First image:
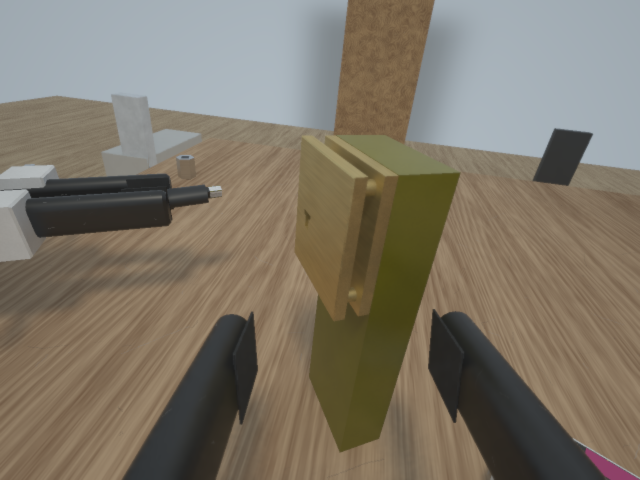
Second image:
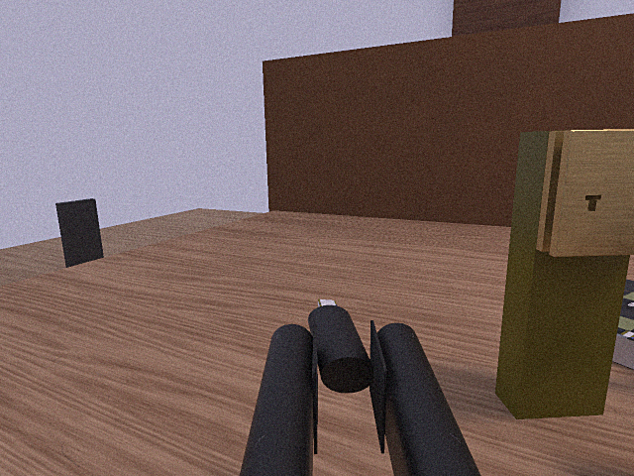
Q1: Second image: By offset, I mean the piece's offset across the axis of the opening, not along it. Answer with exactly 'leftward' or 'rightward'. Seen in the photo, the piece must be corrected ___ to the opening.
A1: rightward
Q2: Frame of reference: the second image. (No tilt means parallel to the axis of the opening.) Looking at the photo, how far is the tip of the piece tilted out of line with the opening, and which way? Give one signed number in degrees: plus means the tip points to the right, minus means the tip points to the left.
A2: -4°
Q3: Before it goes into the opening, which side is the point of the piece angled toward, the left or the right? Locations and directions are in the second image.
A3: It's angled toward the left.
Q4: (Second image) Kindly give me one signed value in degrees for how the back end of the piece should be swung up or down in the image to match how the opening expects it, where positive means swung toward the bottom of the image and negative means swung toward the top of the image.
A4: -3°
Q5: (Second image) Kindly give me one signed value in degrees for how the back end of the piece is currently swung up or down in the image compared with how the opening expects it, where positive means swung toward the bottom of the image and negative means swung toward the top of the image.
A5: +3°
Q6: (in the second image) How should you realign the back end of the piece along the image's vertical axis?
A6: Tilt it up
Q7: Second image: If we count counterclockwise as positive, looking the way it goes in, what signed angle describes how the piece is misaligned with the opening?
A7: -9°
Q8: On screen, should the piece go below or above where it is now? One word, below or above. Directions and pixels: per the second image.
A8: above
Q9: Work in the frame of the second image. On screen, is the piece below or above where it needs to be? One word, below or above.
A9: below
